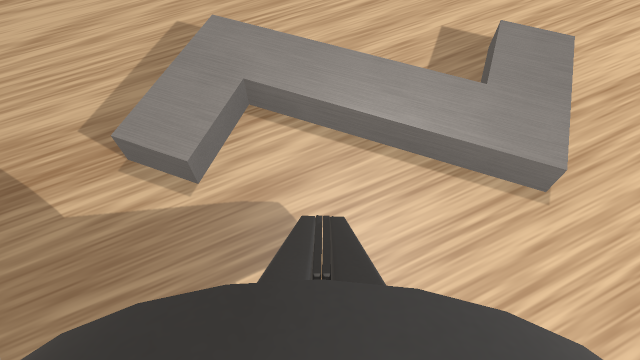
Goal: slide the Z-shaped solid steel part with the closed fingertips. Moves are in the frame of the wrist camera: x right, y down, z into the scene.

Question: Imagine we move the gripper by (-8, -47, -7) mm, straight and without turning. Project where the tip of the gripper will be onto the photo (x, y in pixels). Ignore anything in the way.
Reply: (293, 66)

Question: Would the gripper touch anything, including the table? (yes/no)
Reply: no
